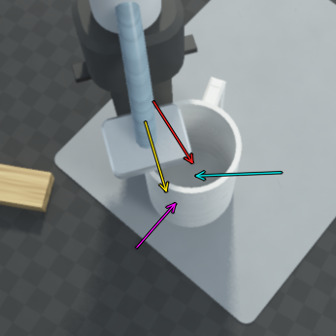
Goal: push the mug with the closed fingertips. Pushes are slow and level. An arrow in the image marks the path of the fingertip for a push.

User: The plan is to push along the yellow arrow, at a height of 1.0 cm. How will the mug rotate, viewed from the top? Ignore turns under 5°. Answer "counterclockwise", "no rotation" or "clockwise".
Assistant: counterclockwise
